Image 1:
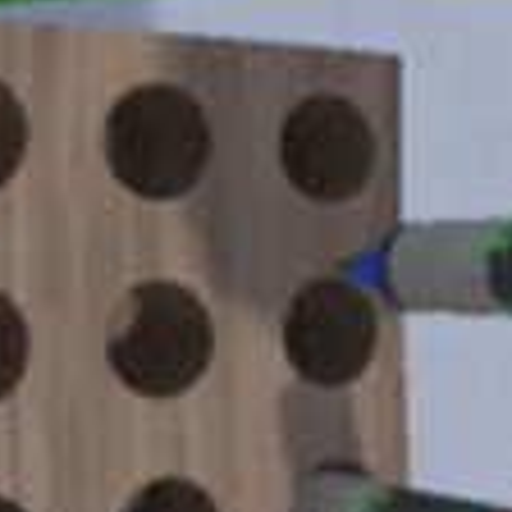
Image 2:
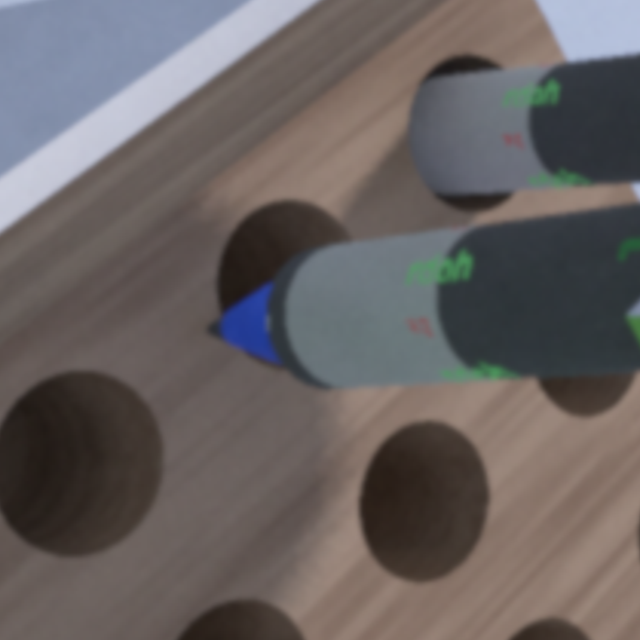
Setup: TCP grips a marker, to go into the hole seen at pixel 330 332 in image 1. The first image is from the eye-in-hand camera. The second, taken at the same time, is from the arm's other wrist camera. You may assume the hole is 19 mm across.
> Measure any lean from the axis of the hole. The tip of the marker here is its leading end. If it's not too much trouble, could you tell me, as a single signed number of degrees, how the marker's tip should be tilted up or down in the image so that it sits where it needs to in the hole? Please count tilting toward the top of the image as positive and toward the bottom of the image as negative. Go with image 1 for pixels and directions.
-2°

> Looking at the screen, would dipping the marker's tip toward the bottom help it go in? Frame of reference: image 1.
Yes

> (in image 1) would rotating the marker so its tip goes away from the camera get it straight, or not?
yes

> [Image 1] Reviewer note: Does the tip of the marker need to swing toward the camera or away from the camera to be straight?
The tip needs to swing 3° away from the camera.

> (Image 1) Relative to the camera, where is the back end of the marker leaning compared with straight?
Away from the camera

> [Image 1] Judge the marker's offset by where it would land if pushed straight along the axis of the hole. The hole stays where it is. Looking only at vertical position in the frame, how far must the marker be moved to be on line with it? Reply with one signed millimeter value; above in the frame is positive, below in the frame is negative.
-11.0 mm

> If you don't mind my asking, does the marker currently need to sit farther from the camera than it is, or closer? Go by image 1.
closer

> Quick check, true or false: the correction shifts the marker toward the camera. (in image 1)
True
